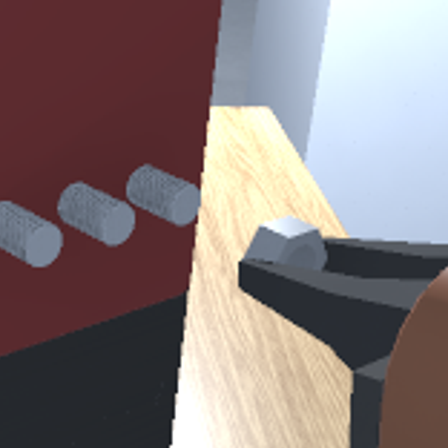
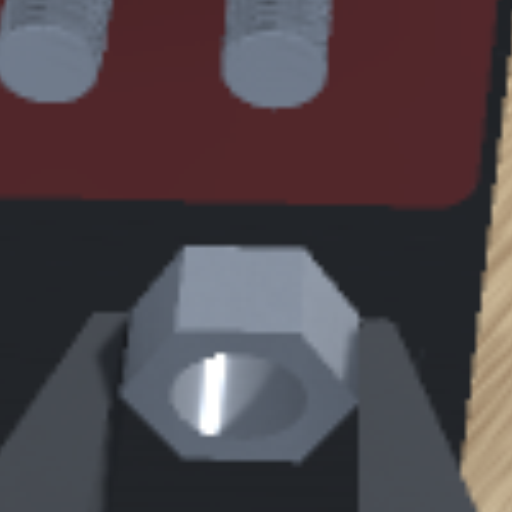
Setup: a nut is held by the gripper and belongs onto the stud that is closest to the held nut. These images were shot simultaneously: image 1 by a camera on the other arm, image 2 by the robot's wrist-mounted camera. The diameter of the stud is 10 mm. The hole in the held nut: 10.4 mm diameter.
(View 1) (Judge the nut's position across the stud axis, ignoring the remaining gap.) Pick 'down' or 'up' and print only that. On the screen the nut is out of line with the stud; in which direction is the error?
down
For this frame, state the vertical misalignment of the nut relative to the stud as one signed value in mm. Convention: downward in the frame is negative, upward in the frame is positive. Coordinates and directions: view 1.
-2.1 mm
